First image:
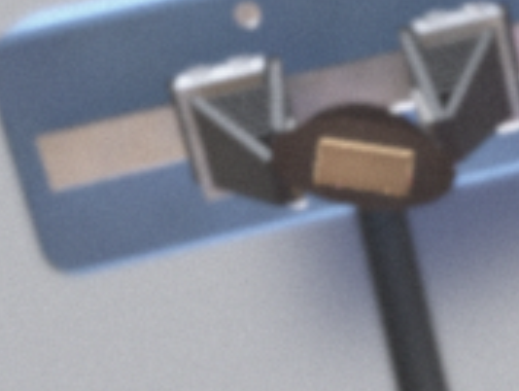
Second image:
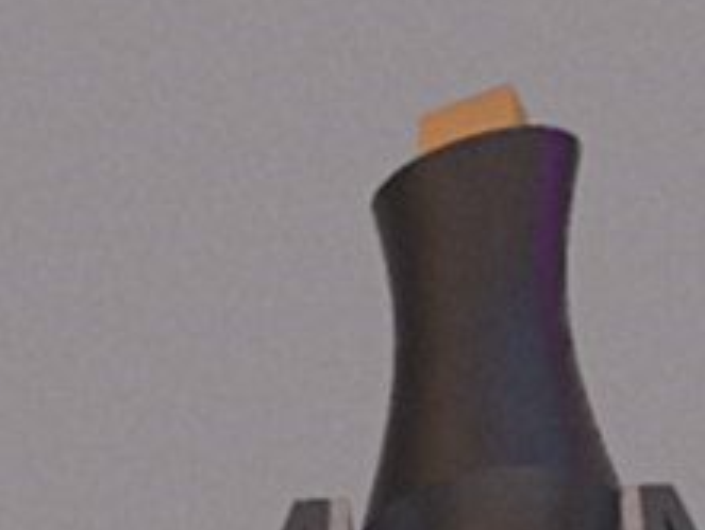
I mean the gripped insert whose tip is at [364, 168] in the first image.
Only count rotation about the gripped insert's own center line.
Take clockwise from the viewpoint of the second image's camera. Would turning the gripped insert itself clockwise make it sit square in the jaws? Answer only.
yes
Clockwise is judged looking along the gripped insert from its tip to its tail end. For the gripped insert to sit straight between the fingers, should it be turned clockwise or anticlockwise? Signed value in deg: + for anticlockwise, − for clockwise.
22.1
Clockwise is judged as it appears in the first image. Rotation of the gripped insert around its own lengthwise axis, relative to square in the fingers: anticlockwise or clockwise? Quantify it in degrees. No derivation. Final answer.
clockwise, 22.1°
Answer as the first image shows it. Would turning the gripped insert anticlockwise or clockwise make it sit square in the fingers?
anticlockwise
